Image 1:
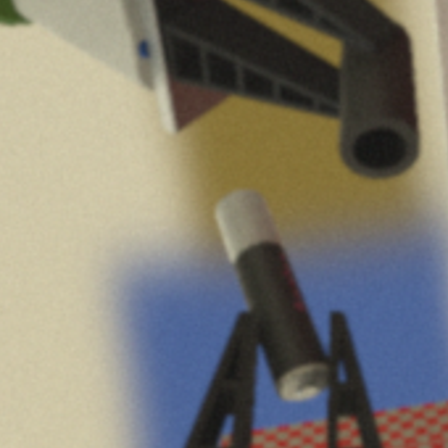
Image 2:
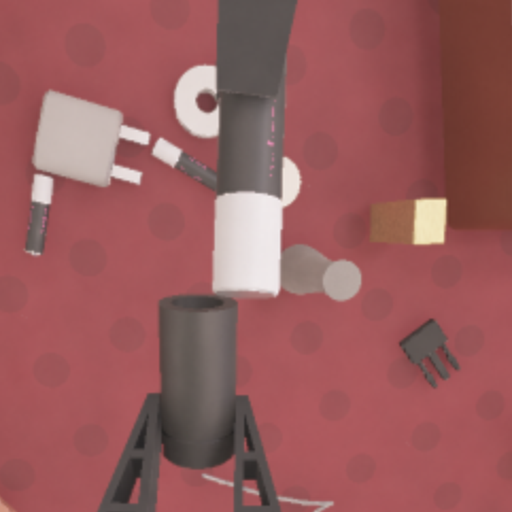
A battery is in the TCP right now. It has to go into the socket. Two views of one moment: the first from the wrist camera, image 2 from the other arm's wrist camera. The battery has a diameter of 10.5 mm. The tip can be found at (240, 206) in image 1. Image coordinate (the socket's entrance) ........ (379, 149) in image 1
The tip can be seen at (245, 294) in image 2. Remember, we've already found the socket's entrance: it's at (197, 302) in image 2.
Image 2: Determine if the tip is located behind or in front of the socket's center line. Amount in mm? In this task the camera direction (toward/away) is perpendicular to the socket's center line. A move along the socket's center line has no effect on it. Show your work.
Image 2: tip at (245, 294), socket at (197, 302)
Image 1: tip at (240, 206), socket at (379, 149)
Let g be the gap along the axis, d the offset away from image 2's camera, and s the offset to the right in image 2
s ≈ 8.6 mm
In image 2 it looks 1.2 mm out along the axis: 0.97 g + 0.23 d - 0.01 s = 1.2
In image 1 it looks -28.9 mm across the axis (right is positive): 1.0 d - 0.06 s = -28.9
Solving: g = 8.1 mm, d = -28.4 mm
So: in front, 28.4 mm
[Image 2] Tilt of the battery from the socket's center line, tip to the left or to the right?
left
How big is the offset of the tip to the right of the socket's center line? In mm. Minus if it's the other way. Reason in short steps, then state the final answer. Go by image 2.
Tip at (245, 294), socket at (197, 302)
Gap along the axis ≈ 8.0 mm
Pushed straight in, it lands at (244, 342)
Its miss has a component of 46.2 px to the right
Scale that way ≈ 5.39 px/mm
Offset = 46.2 / 5.39 = 8.6 mm
So: 8.6
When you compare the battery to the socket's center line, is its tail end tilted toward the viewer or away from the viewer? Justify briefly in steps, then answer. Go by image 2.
If it were straight, the battery would be seen about 78° from end-on
It's seen about 98° from end-on
Its tail end leans 98 - 78 = 20° away from the viewer, so its tip points toward the viewer
So: away
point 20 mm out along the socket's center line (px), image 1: (382, 222)
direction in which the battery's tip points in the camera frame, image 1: [-0.34, -0.76, 0.55]
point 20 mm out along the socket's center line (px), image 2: (197, 202)
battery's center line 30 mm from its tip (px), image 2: (252, 106)
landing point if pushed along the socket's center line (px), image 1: (243, 179)
